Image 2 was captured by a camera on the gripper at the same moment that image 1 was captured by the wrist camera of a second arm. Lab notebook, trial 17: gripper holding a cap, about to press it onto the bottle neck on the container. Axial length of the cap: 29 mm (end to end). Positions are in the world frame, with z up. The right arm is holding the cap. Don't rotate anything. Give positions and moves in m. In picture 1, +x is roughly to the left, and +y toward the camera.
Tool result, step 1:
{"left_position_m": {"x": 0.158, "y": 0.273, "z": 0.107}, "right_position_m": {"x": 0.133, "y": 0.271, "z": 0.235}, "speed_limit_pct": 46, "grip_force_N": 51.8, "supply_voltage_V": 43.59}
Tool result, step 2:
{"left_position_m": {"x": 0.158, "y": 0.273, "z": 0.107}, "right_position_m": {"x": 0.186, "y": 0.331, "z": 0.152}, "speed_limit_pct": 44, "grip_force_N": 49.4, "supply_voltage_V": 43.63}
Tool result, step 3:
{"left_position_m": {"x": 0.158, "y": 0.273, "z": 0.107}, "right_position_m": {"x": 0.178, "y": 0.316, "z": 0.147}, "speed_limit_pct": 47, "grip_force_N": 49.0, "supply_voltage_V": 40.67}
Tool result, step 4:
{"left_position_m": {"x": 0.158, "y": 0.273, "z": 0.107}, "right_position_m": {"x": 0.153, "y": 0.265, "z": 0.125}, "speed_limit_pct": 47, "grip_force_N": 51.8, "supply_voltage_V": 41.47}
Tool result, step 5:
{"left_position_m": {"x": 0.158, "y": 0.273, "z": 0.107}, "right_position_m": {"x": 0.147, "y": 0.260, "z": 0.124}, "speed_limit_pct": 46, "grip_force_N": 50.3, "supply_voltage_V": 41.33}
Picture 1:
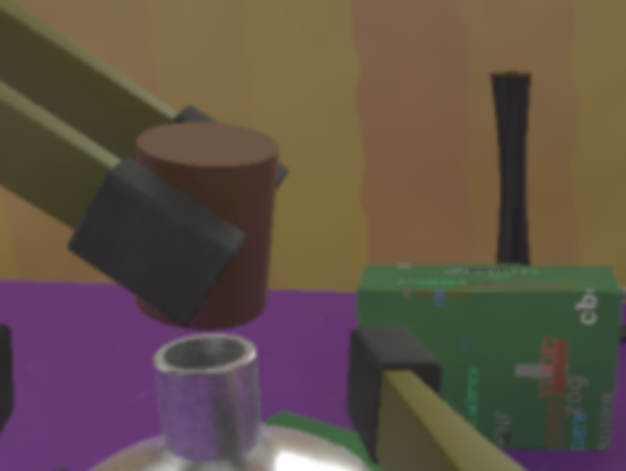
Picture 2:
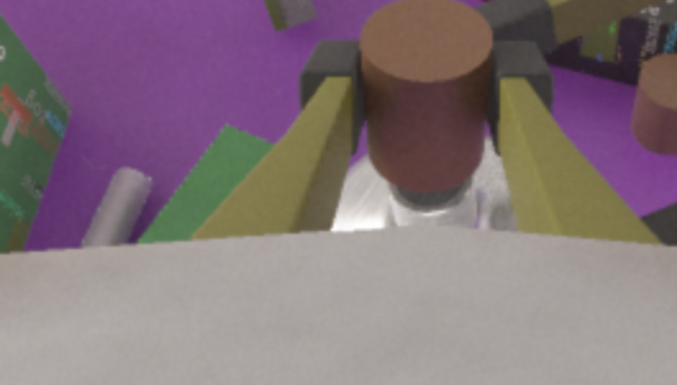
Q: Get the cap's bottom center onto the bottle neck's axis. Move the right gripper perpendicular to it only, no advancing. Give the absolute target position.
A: {"x": 0.147, "y": 0.260, "z": 0.124}

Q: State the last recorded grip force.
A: 50.3 N

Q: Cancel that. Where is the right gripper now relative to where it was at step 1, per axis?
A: {"x": 0.014, "y": -0.011, "z": -0.111}
